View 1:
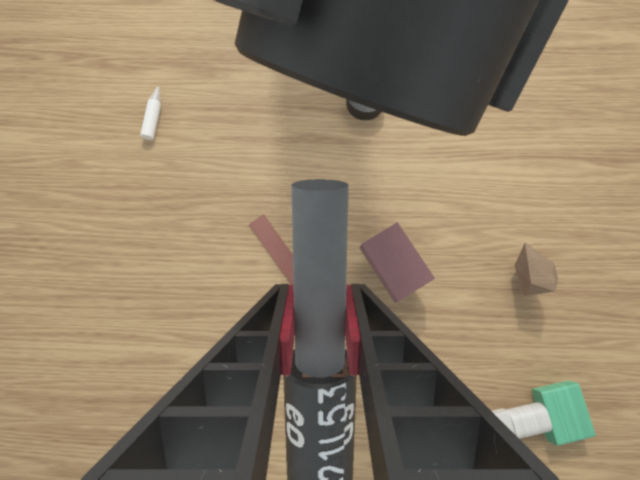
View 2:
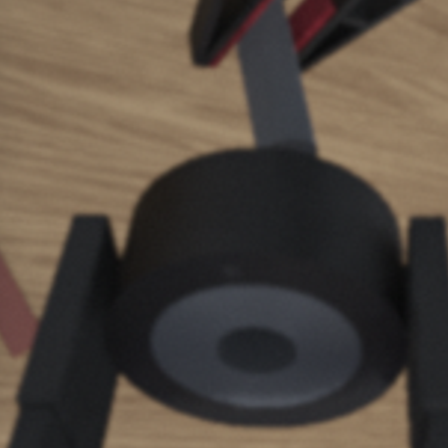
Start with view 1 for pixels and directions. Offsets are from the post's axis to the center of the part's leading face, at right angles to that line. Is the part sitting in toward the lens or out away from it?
out

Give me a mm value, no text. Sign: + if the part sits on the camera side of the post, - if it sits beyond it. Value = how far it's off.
-2.3

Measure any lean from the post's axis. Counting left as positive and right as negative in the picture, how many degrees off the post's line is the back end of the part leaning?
-18.8°

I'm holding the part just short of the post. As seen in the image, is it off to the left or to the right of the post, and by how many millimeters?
To the right, 5.5 mm

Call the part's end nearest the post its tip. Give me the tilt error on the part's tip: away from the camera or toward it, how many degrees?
Away from the camera, 5.0°

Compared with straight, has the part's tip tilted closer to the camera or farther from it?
Farther from the camera.

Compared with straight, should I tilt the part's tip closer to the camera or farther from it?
Closer to the camera.
